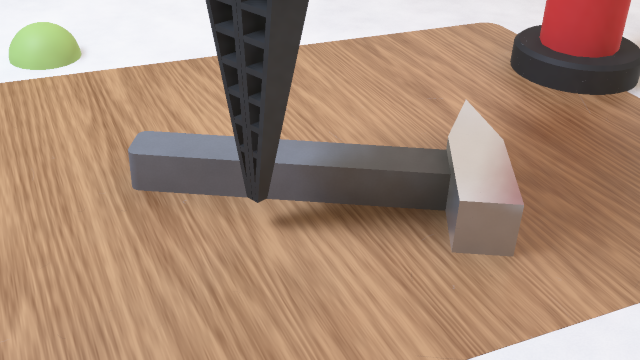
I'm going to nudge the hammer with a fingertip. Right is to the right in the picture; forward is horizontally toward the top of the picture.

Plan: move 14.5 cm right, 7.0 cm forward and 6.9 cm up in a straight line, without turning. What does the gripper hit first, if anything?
Nothing
